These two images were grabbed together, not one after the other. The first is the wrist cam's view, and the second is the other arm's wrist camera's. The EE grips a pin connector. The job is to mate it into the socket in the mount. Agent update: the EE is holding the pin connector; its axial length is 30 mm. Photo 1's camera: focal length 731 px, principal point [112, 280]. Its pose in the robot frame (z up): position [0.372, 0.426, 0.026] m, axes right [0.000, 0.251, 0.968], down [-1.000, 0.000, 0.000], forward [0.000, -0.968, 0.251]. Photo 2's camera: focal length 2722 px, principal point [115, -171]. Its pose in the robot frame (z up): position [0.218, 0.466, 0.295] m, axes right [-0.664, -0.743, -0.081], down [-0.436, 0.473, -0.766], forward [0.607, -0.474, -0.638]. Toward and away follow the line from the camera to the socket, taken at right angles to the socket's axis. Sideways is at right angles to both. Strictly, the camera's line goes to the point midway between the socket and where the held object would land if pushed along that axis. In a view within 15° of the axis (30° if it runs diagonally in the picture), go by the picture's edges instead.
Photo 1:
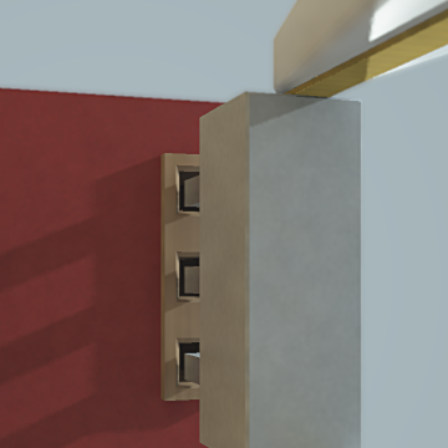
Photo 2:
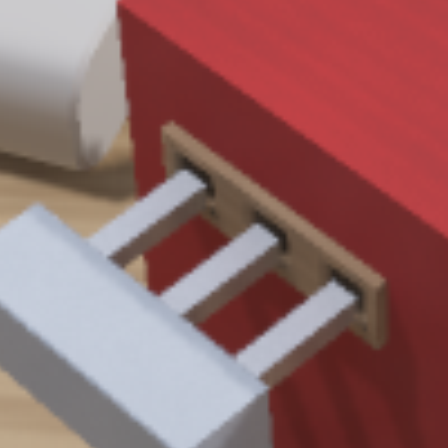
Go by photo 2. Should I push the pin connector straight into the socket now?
Yes. It's lined up and straight, so slide it straight in.

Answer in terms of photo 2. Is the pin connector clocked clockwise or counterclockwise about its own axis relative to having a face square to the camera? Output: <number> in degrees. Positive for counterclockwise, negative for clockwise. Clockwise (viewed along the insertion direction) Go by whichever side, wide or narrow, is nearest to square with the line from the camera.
33.6

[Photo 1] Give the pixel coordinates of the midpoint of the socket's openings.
[199, 276]

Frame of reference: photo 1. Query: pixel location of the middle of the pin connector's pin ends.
[197, 279]

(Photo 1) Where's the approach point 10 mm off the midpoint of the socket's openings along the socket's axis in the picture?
[228, 276]

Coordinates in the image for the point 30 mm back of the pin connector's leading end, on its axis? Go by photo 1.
[306, 279]

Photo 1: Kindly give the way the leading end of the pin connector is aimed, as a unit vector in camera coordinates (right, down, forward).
[-0.25, 0.00, 0.97]

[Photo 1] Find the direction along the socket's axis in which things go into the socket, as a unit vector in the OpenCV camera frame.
[-0.25, 0.00, 0.97]

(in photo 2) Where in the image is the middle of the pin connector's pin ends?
[268, 242]

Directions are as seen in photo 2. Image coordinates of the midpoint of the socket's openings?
[266, 237]

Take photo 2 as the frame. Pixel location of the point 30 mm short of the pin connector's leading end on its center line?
[68, 395]

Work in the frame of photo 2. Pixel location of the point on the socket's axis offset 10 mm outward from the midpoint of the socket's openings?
[201, 286]

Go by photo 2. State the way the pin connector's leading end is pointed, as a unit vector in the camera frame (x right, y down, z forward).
[0.74, -0.47, 0.47]

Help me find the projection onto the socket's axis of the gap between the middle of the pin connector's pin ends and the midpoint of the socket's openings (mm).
0.2 mm

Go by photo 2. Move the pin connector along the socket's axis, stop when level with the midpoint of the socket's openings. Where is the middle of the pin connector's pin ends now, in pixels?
[269, 241]

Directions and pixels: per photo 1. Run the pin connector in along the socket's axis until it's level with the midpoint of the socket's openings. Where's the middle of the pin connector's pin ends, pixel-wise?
[196, 279]
